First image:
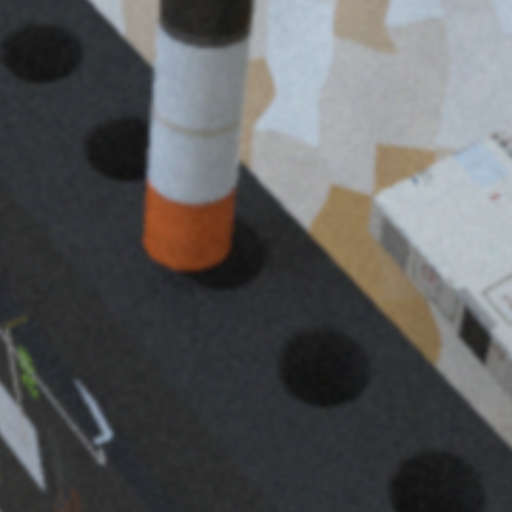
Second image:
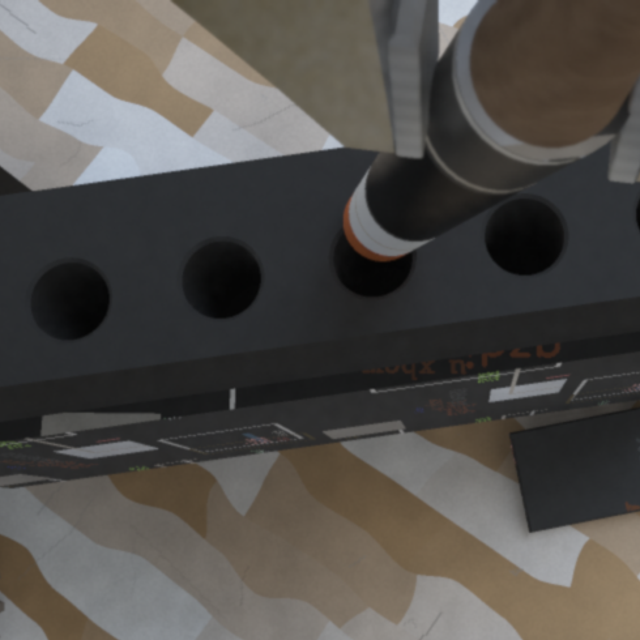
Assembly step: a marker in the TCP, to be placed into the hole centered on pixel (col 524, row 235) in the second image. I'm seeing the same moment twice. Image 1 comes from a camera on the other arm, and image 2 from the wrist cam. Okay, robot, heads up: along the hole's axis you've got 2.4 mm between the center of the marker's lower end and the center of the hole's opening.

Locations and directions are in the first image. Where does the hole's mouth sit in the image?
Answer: [128, 146]
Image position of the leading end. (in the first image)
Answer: [186, 246]
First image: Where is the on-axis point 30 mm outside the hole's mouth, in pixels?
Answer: [121, 9]
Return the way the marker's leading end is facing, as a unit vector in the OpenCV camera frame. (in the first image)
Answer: [-0.14, 0.81, 0.57]
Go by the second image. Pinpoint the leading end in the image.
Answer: [381, 222]
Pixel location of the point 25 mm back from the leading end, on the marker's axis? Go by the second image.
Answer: [401, 204]
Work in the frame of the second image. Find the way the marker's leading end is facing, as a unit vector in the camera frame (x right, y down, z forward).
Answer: [-0.16, -0.02, 0.99]
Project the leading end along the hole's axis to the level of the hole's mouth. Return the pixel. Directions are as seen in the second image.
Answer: [383, 226]
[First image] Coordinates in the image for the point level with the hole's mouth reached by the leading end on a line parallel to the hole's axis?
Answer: [186, 256]
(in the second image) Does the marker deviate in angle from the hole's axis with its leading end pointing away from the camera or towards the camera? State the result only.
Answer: away
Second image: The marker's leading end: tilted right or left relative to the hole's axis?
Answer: left
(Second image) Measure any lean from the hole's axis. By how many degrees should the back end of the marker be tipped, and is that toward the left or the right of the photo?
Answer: 10°, toward the left.
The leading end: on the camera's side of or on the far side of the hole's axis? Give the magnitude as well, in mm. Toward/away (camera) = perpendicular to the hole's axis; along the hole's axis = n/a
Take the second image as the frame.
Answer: 3 mm to the far side
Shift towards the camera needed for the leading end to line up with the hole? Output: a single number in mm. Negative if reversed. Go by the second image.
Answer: 3
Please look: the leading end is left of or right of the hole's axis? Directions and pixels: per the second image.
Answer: left
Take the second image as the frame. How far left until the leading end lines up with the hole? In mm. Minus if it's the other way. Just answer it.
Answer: -22
